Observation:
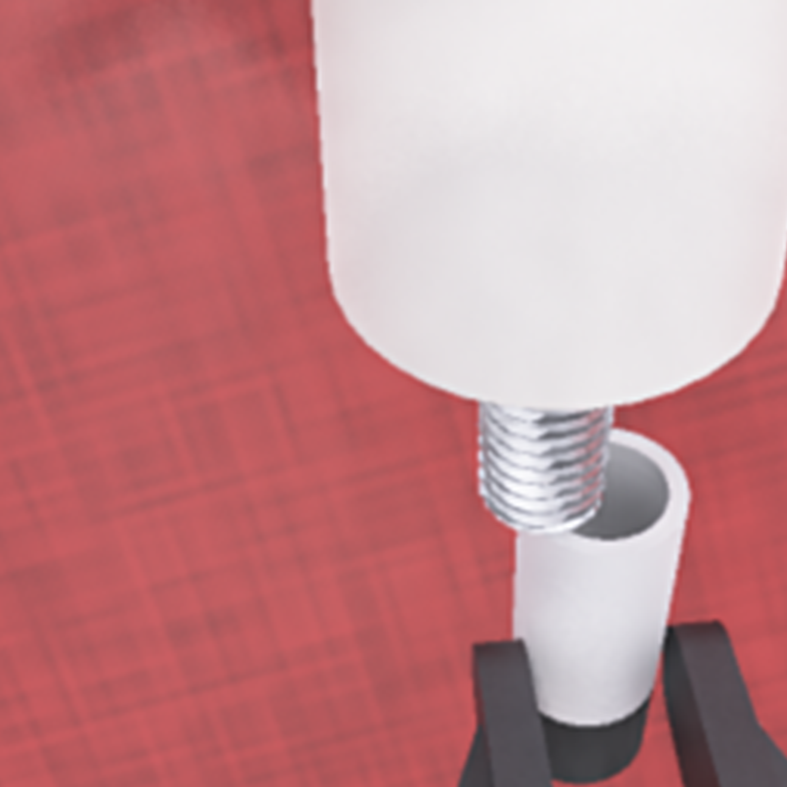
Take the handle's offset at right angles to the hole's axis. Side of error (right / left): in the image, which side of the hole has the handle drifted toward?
Left
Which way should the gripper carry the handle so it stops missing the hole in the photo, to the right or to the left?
It should carry it to the right.
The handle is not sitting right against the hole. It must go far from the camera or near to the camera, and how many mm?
Far from the camera, by 2 mm.
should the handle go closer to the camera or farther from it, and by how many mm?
farther from the camera, 2 mm
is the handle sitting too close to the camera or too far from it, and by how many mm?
too close to the camera, 2 mm
